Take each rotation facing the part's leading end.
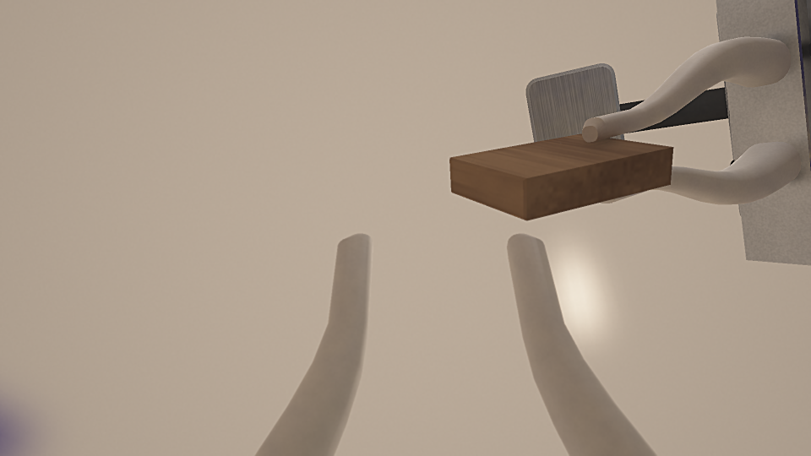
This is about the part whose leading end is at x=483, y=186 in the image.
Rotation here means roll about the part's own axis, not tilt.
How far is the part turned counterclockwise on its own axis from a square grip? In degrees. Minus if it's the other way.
-12
